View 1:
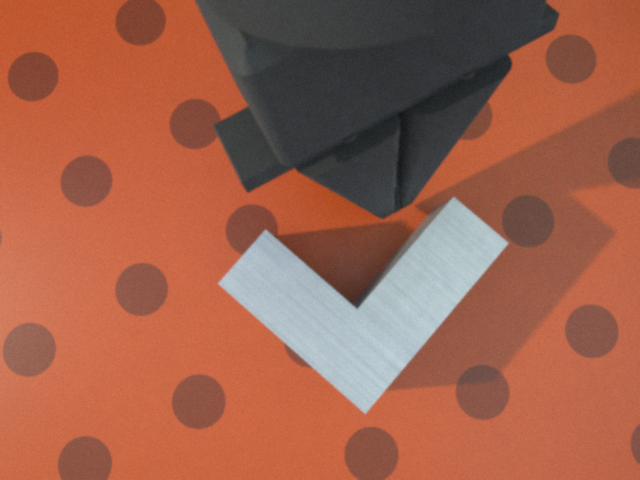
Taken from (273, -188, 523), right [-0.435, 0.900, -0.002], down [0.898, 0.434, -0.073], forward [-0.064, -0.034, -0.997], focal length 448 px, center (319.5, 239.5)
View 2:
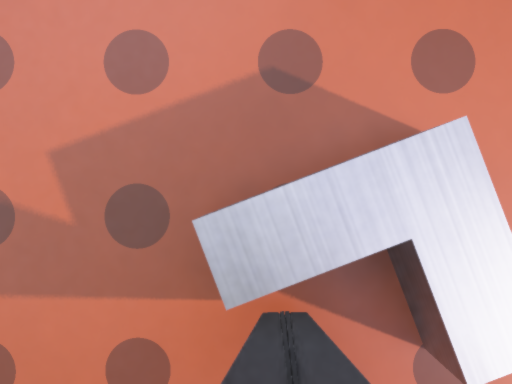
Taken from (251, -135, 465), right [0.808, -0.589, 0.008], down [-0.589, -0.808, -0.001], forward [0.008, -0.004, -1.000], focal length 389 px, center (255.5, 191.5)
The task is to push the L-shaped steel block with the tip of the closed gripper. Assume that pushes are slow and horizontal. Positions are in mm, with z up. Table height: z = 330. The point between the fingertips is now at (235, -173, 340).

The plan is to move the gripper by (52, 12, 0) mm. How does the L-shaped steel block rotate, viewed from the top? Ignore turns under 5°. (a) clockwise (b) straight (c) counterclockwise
a

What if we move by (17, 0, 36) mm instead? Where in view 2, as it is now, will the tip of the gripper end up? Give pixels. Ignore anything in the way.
(356, 324)

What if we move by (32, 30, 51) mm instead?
(348, 180)
